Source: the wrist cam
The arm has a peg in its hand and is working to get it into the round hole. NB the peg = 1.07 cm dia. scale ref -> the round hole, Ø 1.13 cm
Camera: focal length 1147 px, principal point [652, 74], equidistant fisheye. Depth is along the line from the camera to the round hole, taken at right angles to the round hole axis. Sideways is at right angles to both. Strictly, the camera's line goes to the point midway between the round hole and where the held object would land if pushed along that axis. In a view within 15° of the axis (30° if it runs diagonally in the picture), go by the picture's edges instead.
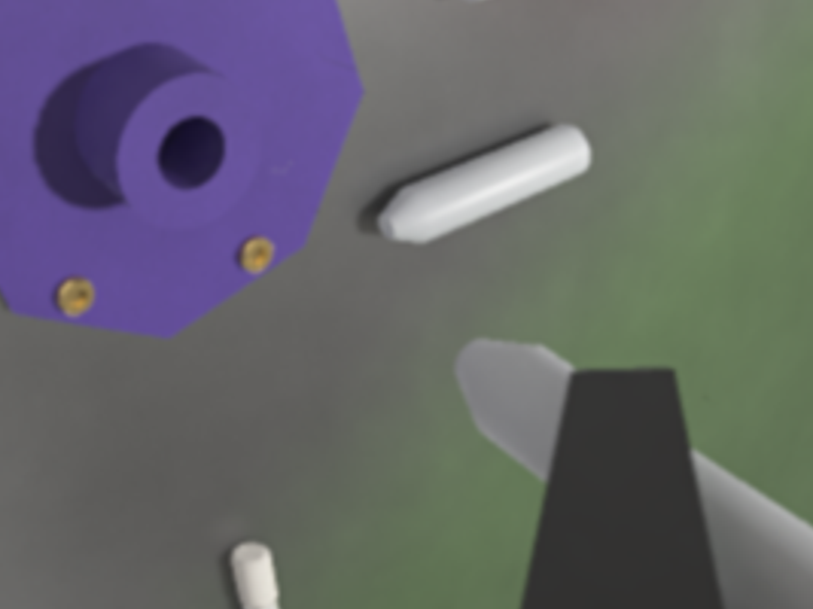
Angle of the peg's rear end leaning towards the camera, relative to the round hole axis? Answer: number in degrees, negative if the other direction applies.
-7

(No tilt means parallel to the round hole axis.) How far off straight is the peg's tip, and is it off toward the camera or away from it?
7°, toward the camera

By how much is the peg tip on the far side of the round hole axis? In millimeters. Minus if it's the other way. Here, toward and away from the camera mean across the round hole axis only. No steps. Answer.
0

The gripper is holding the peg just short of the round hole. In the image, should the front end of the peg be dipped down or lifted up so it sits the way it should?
down

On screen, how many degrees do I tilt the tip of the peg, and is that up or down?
3°, down

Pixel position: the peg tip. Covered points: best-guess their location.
[471, 358]

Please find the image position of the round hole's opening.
[191, 153]

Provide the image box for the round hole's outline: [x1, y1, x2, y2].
[157, 115, 225, 190]

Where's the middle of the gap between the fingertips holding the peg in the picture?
[627, 433]

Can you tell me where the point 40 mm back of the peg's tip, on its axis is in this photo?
[784, 581]

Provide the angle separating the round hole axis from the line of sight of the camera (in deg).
33 deg

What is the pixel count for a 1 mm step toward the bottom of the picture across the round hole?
6.9

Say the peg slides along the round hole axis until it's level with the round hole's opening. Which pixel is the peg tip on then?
[187, 154]

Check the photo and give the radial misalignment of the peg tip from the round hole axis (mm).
1 mm
